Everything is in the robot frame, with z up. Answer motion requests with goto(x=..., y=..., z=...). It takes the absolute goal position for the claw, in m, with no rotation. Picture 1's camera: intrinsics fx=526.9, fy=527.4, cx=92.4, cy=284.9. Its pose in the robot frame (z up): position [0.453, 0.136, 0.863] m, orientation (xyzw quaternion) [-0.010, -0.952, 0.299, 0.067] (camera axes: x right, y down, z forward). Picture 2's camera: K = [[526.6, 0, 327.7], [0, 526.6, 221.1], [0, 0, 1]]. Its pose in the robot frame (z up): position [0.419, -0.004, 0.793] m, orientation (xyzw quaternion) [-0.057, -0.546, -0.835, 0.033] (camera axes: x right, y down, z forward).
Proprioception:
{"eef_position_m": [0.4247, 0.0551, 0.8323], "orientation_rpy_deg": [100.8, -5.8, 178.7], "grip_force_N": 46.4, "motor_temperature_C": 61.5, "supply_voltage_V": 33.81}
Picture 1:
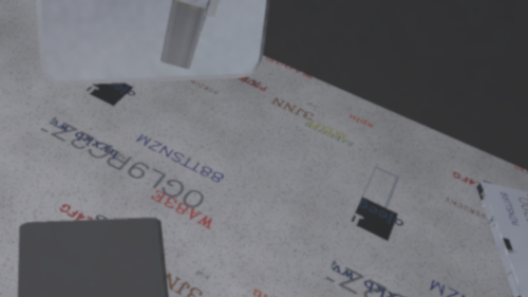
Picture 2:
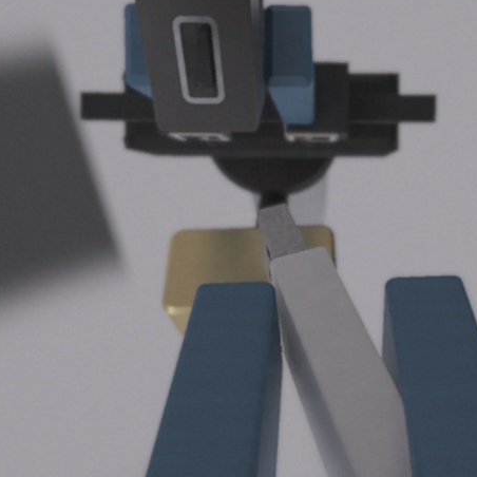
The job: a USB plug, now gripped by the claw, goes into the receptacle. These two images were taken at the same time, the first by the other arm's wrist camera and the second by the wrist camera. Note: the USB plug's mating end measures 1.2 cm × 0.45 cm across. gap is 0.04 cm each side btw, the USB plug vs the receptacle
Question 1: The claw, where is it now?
[0.4247, 0.0551, 0.8323]

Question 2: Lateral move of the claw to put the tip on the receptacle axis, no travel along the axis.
goto(x=0.4352, y=0.0513, z=0.8125)

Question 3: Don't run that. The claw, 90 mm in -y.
goto(x=0.4247, y=-0.0349, z=0.8323)
